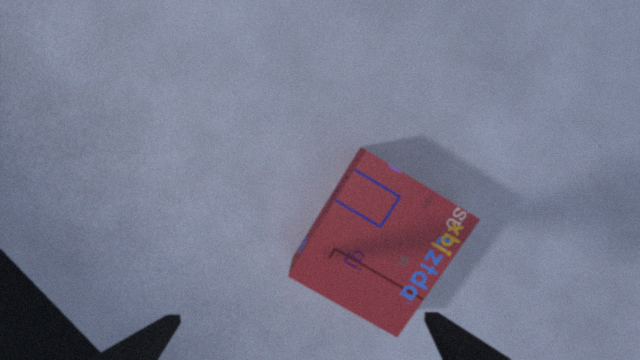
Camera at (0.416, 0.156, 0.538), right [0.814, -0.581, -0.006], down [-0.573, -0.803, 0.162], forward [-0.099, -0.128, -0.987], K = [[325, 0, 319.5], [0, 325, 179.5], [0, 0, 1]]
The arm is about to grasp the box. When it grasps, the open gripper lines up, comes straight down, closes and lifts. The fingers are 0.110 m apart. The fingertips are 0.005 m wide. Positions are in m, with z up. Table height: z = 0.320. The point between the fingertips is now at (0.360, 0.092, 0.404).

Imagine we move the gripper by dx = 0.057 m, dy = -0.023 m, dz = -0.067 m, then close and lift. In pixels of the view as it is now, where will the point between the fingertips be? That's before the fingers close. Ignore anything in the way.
(400, 237)

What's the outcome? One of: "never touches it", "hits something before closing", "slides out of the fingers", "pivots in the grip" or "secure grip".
hits something before closing
